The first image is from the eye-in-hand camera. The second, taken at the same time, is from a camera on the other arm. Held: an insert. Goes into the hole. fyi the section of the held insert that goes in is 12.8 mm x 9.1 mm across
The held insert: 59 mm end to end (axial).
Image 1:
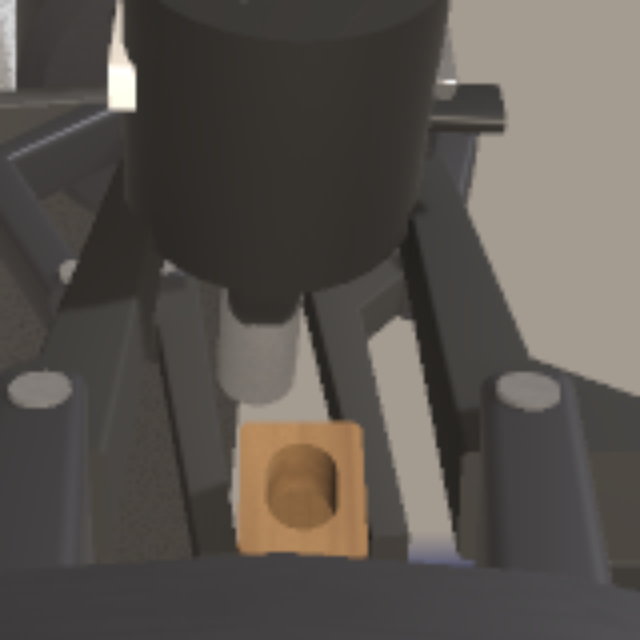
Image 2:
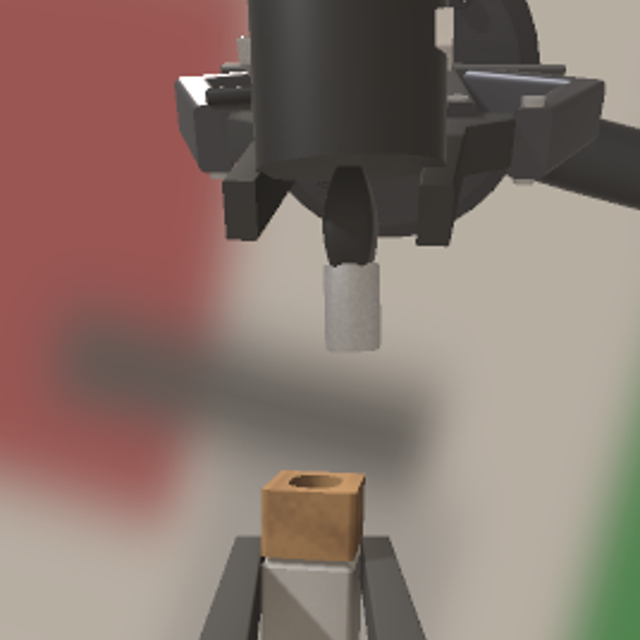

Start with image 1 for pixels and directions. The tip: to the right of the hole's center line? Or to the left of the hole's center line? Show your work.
Tip at (256, 365), hole at (302, 485)
Gap along the axis ≈ 23.3 mm
Pushed straight in, it lands at (254, 478)
Its miss has a component of 47.8 px left
Scale that way ≈ 7.74 px/mm
Offset = 47.8 / 7.74 = 6.2 mm
Answer: Left

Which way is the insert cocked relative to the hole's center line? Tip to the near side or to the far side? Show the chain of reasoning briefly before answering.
Tip at (256, 365)
50 mm back along its center line: (282, 17)
If it were straight, that would be at (260, 30)
The difference has a component of 14.7 px to the far side
At about 6.52 px/mm, that's 14.7 / 6.52 = 2.3 mm
Its rear end leans asin(2.3 / 50) = 3° that way, so its tip points to the near side
Answer: Near side

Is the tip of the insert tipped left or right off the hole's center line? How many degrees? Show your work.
Tip at (256, 365)
50 mm back along its center line: (282, 17)
If it were straight, that would be at (260, 30)
The difference has a component of 21.1 px right
At about 10.59 px/mm, that's 21.1 / 10.59 = 2.0 mm
Its rear end leans asin(2.0 / 50) = 2° that way, so its tip points left
Answer: Left, 2 degrees

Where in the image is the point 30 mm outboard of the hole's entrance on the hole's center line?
(310, 336)

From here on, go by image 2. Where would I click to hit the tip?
(353, 349)

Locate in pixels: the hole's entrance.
(316, 481)

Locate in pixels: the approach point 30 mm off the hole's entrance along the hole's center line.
(319, 308)

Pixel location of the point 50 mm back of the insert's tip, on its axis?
(347, 19)

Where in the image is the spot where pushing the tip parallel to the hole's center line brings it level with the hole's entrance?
(349, 483)

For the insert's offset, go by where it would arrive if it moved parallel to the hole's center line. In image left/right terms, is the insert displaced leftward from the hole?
No

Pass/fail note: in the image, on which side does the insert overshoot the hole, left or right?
Right

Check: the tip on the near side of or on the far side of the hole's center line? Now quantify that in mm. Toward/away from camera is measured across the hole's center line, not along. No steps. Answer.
Near side, 1.7 mm
